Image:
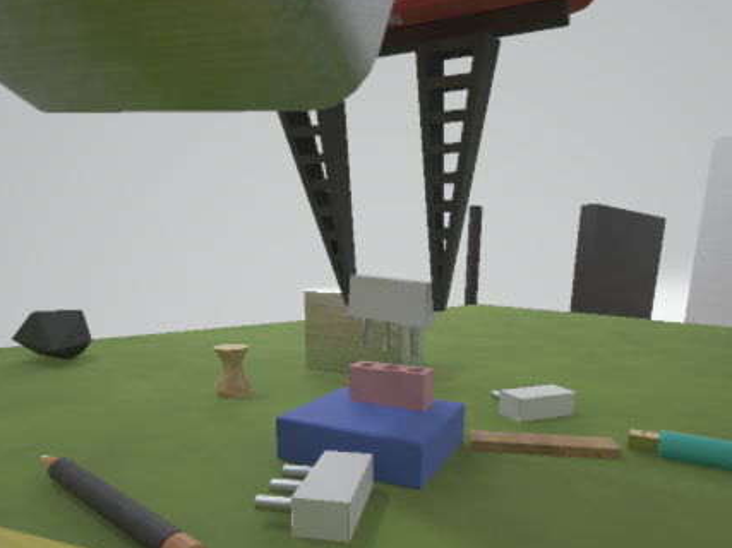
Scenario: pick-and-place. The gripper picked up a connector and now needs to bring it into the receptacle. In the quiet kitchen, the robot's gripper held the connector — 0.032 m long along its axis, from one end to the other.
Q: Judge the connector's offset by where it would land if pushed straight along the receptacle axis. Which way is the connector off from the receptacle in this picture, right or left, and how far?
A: Left, 1.3 mm

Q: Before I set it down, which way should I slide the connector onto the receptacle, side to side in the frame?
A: Right

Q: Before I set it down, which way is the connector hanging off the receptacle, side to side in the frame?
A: Left

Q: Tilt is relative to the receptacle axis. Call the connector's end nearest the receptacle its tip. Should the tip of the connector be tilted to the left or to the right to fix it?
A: The tip should be tilted to the right.

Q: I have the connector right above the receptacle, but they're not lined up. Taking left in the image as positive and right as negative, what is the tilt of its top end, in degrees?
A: -3°

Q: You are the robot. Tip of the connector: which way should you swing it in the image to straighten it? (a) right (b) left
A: a
